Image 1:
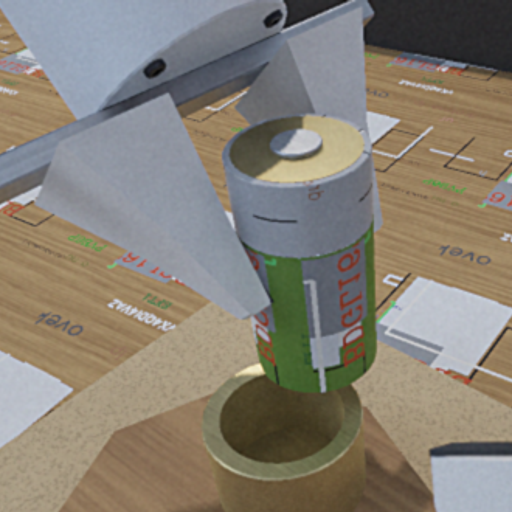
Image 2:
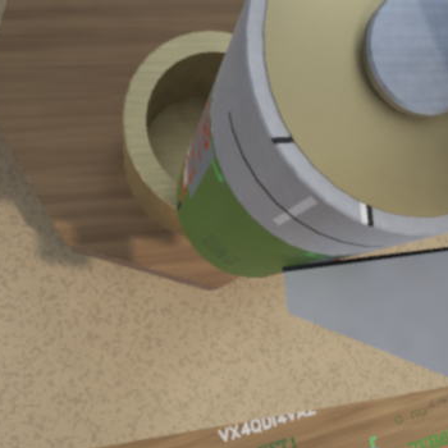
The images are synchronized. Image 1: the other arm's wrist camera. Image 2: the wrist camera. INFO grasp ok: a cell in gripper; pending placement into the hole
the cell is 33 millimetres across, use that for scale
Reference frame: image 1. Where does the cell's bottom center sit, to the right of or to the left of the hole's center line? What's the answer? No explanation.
Right
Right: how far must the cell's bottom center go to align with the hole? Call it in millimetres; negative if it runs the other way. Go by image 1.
-12
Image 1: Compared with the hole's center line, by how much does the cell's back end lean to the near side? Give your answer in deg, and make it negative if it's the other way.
0
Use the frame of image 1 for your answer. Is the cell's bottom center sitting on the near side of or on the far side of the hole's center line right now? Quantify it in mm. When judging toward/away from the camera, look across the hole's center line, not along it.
Far side, 15 mm
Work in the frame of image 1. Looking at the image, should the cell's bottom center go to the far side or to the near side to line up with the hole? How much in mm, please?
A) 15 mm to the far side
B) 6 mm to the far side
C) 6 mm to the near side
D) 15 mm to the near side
D
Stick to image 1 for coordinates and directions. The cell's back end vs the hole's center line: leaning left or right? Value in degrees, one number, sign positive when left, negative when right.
0
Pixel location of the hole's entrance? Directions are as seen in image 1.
(281, 414)
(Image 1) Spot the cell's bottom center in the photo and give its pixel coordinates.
(317, 351)
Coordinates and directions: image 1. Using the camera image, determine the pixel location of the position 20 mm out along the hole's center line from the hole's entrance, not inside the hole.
(273, 360)
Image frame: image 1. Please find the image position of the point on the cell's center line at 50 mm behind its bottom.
(301, 191)
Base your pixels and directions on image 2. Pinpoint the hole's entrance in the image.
(221, 126)
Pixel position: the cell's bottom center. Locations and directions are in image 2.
(252, 201)
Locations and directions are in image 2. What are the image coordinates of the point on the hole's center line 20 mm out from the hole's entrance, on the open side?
(241, 87)
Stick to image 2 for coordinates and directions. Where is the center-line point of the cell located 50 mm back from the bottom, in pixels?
(362, 105)
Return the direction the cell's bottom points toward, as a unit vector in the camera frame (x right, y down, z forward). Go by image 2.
[-0.21, 0.01, 0.98]
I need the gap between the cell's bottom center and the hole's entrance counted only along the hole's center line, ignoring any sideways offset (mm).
7 mm
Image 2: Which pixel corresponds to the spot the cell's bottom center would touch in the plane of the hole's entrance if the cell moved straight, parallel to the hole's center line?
(244, 208)
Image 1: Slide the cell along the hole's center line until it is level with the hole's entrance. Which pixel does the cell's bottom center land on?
(319, 370)
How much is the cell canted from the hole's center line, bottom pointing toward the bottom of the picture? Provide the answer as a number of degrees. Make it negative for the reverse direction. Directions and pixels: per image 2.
0
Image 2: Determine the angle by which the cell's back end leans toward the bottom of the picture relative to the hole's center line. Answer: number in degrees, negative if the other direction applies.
0
